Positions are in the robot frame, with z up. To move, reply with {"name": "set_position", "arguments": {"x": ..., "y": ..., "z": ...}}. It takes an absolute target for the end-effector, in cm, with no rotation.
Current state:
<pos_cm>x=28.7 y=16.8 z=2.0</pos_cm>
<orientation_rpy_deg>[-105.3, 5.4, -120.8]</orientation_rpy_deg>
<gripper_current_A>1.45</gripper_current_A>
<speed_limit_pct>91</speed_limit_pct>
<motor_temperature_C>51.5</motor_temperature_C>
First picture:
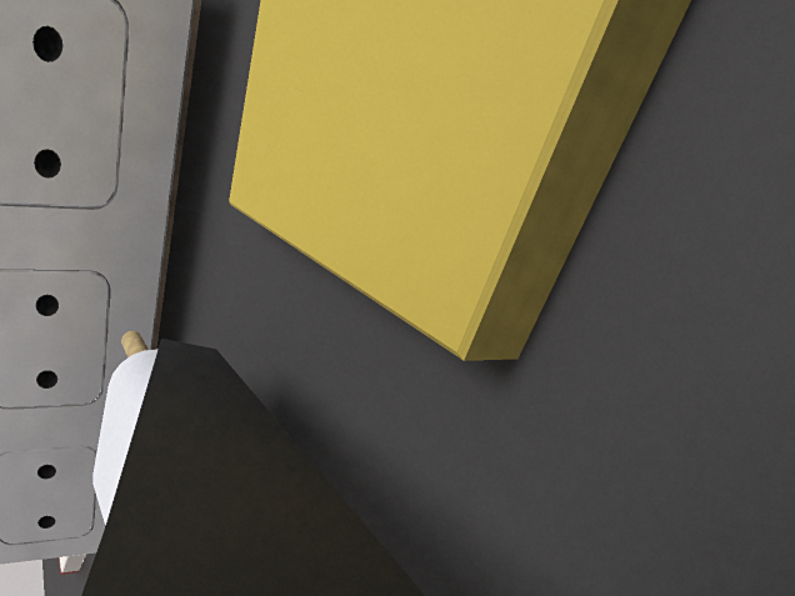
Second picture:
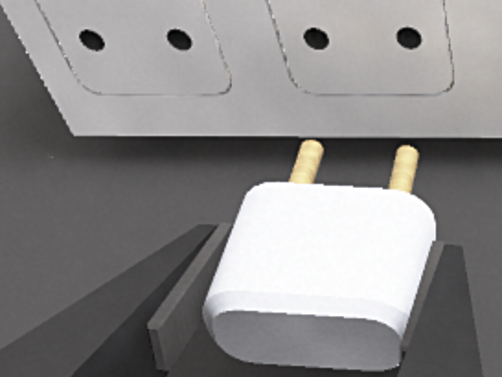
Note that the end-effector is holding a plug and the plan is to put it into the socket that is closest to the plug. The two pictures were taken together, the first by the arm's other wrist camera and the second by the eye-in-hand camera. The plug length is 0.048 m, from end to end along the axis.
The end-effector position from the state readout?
x=28.7 y=16.8 z=2.0
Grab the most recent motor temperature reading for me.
51.5 C
